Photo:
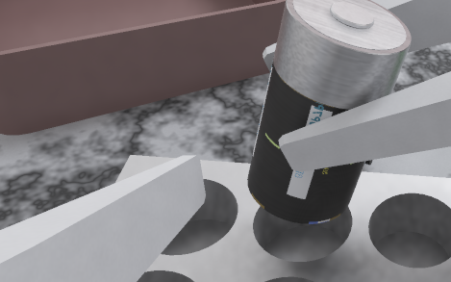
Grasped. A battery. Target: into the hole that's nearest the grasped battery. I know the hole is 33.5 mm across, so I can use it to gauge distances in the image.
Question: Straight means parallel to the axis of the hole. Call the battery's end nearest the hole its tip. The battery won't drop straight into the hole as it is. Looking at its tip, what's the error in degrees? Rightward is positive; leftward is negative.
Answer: -14.7°
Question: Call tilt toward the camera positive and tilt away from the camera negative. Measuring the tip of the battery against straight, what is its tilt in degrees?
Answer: +3.5°
